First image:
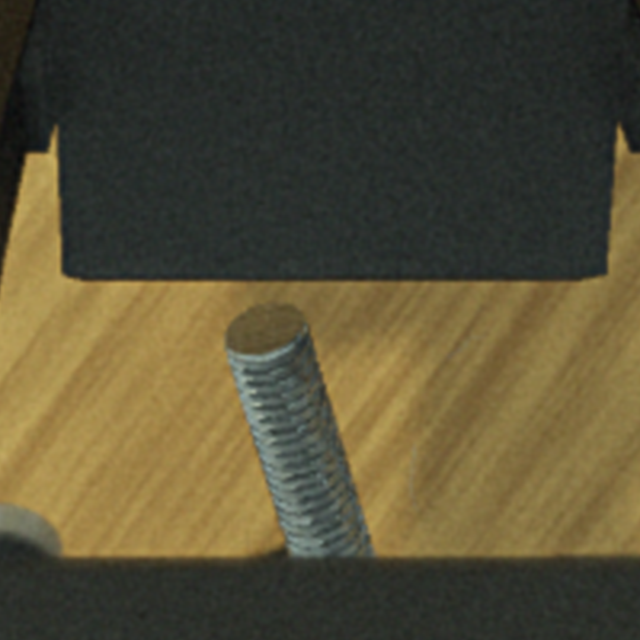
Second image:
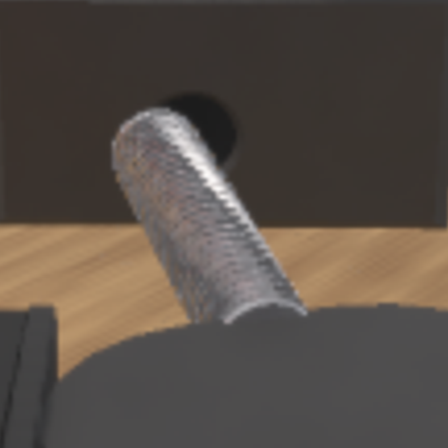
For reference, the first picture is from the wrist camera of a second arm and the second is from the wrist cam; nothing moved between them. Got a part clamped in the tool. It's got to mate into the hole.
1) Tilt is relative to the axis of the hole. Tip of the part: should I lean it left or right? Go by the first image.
Right.
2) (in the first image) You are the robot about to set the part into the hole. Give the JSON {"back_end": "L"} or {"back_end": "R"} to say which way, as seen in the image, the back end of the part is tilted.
{"back_end": "R"}
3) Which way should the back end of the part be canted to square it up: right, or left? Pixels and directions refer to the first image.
It should be canted left.
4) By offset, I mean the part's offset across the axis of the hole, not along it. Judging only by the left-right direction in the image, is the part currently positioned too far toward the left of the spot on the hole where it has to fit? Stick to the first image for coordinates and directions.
Yes
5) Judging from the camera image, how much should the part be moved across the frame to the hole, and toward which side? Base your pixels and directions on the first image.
2.9 mm toward the right
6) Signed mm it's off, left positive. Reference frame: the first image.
2.9 mm
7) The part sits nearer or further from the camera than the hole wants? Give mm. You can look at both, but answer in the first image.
Nearer, 4.2 mm.
